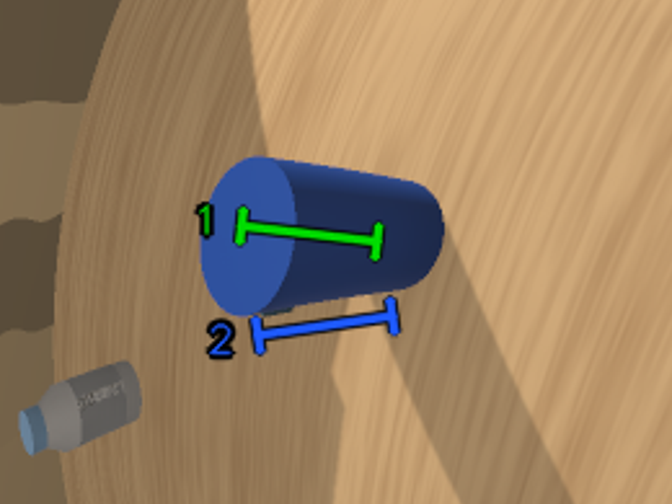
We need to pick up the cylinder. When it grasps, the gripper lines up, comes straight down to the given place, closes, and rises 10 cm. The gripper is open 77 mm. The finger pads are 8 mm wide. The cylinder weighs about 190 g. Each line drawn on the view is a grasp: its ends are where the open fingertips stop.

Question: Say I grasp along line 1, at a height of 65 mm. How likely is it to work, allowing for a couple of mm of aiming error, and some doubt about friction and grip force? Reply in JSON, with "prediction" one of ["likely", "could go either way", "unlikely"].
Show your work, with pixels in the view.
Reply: Open fingertips: [241, 225] and [376, 241]
Way in: clear.
The fingers overlap it by 34 mm from their tips.
Width at the pads: 52 mm
Once gripped, the pads press on it head-on.
Weight: about 190 g
Center of mass: [332, 234], 1 mm horizontally from the middle of where it's gripped
The pads can hold that.
Answer: {"prediction": "likely"}
